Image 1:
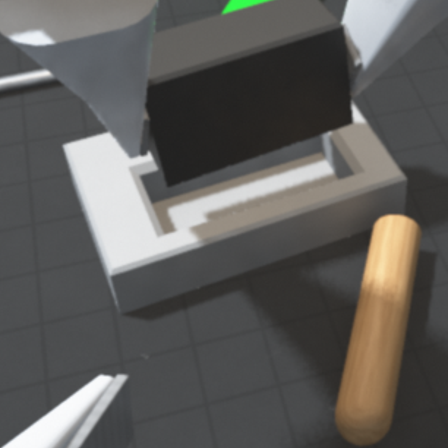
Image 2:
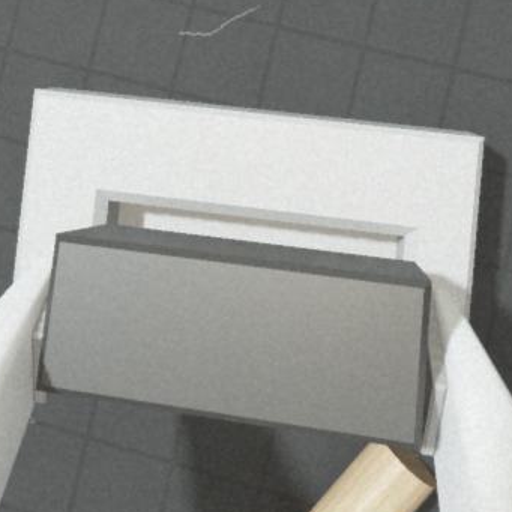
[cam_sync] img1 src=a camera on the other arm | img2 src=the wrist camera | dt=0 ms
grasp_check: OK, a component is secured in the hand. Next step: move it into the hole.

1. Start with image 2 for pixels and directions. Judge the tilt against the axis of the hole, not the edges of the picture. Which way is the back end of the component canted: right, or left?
It's canted left.
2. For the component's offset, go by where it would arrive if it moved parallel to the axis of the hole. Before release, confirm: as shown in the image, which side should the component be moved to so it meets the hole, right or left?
Left
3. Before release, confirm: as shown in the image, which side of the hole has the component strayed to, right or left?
Right
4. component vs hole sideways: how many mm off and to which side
1.4 mm, right
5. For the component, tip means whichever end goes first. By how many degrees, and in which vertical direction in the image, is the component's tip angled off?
7° down
